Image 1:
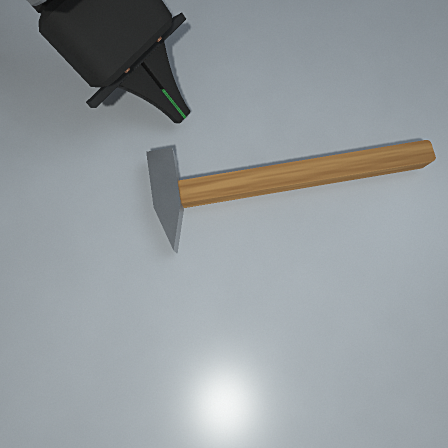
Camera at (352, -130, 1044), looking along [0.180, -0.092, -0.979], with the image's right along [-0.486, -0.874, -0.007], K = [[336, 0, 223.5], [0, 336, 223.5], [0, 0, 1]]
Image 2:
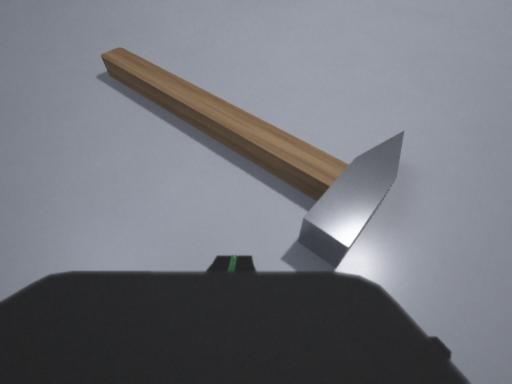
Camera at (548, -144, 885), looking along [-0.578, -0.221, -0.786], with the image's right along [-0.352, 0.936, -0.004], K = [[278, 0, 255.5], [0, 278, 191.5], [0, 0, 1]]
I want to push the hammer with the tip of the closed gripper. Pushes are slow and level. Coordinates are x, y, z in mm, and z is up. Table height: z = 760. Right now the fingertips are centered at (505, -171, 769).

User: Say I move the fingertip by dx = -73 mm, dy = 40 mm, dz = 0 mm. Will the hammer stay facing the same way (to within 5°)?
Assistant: No

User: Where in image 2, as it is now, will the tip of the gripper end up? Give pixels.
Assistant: (352, 174)

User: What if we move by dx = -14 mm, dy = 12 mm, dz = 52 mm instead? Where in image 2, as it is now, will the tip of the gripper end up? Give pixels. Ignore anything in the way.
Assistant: (276, 172)
